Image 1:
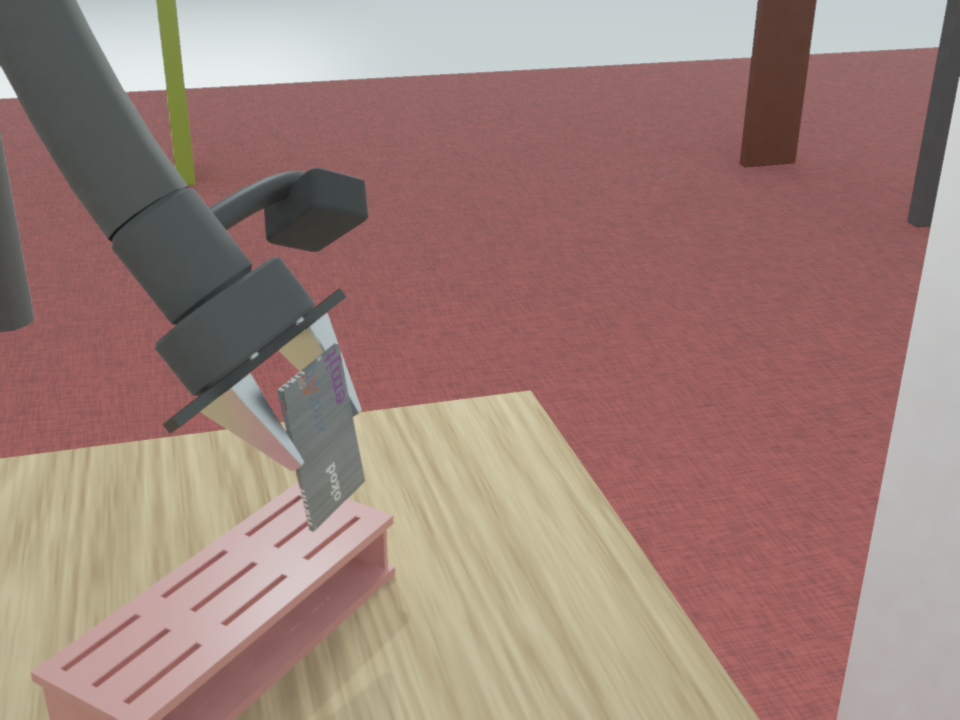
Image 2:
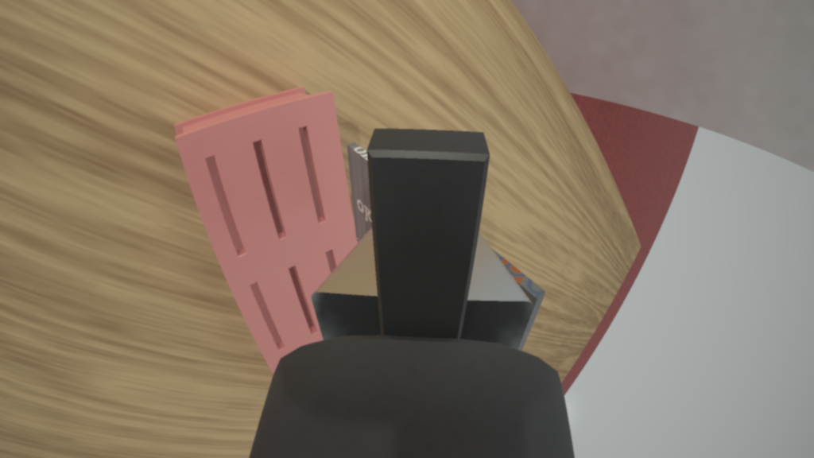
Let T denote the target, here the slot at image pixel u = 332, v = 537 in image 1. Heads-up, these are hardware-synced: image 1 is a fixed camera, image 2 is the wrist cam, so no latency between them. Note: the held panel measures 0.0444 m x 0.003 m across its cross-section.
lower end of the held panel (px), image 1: (338, 505)
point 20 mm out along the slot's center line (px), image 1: (330, 505)
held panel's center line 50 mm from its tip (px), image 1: (321, 427)
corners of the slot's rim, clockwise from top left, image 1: (302, 557), (355, 516), (360, 517), (308, 559)
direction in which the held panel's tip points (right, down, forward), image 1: [0.10, 0.84, 0.54]
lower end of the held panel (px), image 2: (355, 195)
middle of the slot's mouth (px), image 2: (312, 177)
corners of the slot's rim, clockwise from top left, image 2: (299, 128), (307, 126), (326, 220), (319, 223)
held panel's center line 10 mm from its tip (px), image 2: (367, 207)
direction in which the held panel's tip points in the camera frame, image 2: [-0.56, -0.52, 0.65]
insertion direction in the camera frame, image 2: [-0.58, -0.38, 0.72]
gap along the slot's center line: 24.3 mm
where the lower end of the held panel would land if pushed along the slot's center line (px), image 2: (329, 178)
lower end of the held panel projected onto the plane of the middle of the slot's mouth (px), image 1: (340, 544)
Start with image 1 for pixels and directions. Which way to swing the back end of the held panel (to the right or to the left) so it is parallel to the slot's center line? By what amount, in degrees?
right, 7 degrees
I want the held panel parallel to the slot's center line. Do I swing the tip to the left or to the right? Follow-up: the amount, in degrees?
left, 7 degrees
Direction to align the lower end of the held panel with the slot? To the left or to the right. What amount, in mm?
left, 3.9 mm
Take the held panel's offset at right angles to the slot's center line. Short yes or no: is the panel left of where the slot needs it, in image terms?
No
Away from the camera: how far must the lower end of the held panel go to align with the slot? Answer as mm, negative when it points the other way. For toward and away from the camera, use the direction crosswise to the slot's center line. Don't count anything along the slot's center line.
7.0
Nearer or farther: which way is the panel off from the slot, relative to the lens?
Nearer
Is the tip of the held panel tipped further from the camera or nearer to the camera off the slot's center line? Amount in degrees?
further, 5 degrees
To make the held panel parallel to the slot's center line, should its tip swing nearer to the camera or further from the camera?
nearer
